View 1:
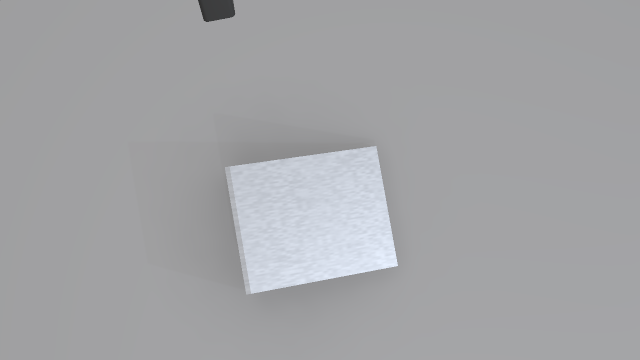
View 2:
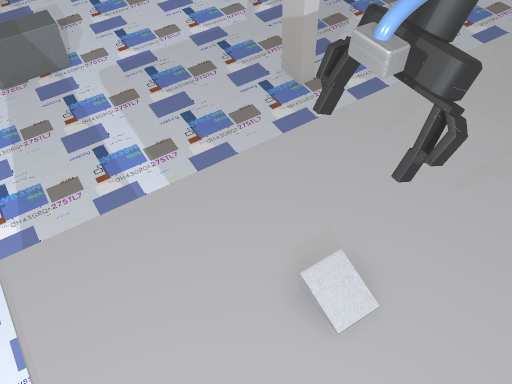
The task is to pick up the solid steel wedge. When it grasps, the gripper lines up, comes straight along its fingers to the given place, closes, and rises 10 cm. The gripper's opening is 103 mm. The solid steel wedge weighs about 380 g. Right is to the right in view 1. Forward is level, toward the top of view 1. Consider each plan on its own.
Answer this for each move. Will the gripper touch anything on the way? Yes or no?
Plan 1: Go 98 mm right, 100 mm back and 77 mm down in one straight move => No
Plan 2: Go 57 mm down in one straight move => No
